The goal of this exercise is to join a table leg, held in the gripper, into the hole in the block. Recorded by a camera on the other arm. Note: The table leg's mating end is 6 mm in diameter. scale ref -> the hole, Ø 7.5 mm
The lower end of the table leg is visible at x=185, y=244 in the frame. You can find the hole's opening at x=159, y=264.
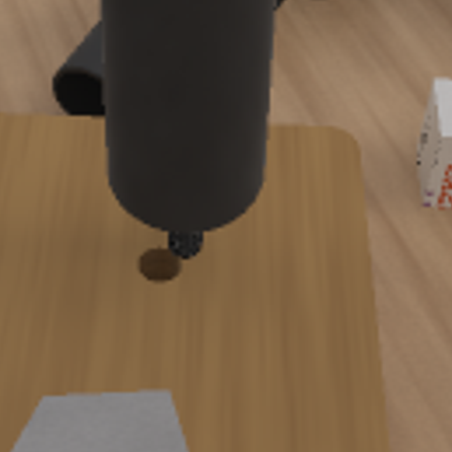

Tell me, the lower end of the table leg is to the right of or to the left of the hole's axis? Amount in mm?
Right, 4 mm

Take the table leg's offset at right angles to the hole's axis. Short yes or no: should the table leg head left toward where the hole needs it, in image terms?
Yes

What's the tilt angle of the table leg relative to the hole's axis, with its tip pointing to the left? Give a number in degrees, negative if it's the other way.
-1

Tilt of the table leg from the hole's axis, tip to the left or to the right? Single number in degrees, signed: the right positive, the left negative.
1

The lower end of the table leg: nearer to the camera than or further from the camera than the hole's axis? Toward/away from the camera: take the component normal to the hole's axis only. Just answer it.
Further

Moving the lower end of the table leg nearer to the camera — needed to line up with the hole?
Yes

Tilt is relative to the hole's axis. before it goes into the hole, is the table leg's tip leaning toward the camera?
no

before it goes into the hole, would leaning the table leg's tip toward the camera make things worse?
no
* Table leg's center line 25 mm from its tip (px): x=186, y=160
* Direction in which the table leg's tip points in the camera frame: [-0.01, 0.53, 0.85]

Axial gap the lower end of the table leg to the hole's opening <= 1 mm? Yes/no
Yes
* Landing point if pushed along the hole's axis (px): x=185, y=246
